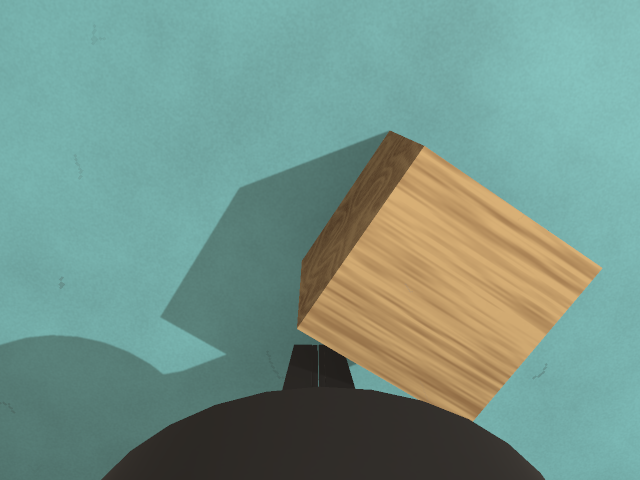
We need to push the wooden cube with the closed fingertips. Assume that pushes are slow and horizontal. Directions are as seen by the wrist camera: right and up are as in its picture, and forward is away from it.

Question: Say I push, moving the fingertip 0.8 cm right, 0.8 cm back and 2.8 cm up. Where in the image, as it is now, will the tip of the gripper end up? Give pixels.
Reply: [347, 277]

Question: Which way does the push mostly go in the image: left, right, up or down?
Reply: up

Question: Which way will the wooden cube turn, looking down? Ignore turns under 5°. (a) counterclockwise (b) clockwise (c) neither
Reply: b
